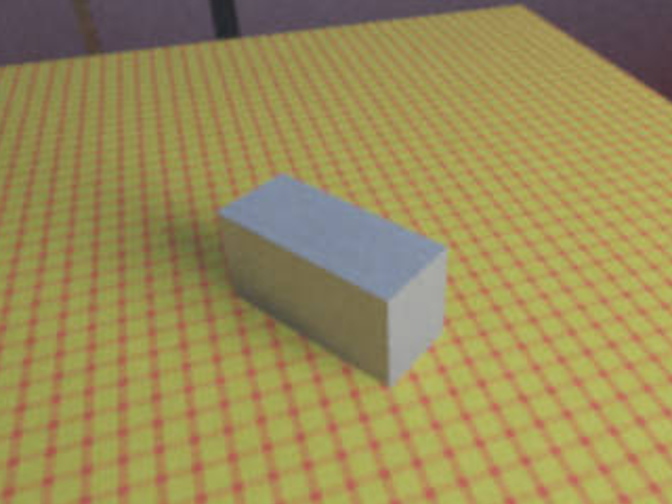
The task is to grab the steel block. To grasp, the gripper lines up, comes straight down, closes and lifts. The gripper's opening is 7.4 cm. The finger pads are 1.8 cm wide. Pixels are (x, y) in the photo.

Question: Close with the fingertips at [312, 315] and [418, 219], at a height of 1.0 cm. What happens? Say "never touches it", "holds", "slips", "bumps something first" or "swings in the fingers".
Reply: bumps something first
